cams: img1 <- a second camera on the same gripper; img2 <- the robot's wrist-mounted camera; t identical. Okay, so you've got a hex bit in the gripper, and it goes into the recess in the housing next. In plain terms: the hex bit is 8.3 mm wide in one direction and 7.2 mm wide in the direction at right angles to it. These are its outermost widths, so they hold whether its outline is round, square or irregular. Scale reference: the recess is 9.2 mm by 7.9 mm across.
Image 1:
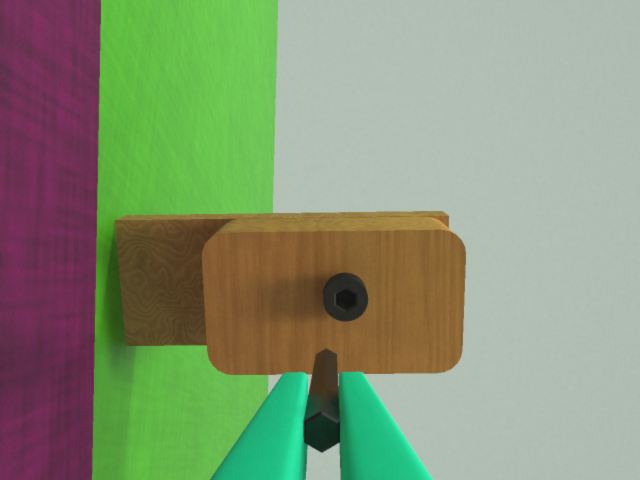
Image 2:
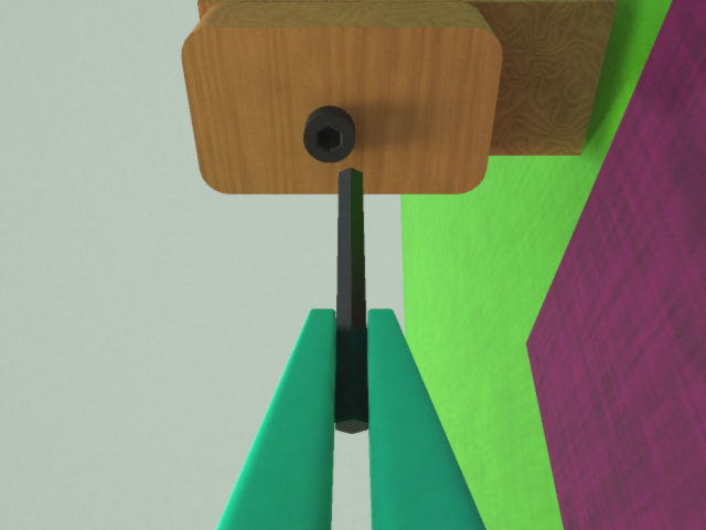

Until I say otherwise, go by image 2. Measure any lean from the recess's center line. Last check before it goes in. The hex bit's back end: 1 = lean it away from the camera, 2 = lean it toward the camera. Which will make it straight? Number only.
2
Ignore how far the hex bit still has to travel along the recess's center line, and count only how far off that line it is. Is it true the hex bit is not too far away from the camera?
Yes
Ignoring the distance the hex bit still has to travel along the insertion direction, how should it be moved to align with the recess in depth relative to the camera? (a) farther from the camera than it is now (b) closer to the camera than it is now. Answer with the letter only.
a
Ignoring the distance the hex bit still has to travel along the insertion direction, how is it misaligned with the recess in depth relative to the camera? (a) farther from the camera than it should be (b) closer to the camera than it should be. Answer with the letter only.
b
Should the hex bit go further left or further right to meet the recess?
left
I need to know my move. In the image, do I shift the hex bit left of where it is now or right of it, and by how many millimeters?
Left of it, 7 mm
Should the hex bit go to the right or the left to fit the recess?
It should go to the left.
